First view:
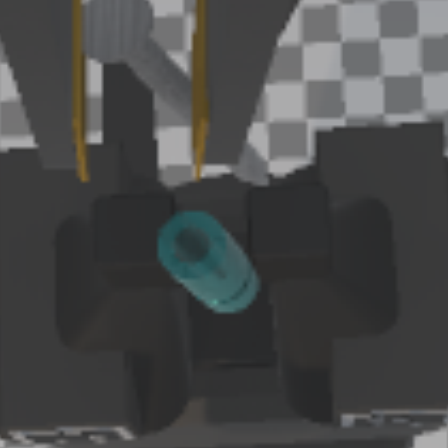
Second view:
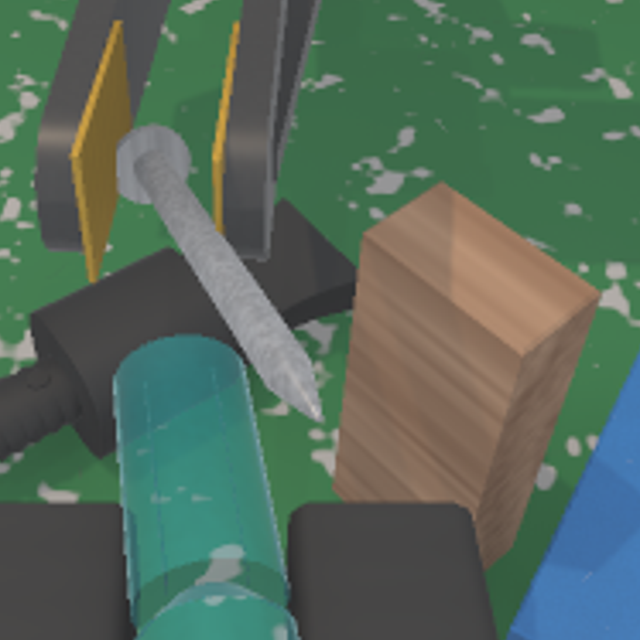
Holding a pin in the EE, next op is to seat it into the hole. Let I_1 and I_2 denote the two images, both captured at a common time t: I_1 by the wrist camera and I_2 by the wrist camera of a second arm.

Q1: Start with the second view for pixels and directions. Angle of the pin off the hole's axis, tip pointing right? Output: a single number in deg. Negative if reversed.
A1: 13.3

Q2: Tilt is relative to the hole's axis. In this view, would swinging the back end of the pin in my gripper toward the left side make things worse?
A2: Yes

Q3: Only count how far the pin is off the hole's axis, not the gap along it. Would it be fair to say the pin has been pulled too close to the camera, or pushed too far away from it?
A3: pushed

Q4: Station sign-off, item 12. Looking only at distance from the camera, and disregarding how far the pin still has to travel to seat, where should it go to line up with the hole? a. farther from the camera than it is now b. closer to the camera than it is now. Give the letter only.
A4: b

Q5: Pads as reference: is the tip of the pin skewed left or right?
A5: Right

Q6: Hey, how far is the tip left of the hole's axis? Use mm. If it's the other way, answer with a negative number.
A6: -8

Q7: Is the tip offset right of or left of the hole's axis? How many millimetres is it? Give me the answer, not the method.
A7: Right, 8 mm

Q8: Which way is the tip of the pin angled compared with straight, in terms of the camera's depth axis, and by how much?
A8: Toward the camera, 8.9°
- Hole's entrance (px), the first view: (191,245)
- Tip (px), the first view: (266,184)
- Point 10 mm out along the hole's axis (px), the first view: (172,226)
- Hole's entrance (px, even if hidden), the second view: (179,381)
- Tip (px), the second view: (319,419)
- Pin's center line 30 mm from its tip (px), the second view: (176,204)
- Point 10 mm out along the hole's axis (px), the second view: (163,265)
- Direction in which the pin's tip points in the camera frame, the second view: [0.32, 0.43, -0.84]
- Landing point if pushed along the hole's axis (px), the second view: (322,430)
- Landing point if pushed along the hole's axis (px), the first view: (268,186)
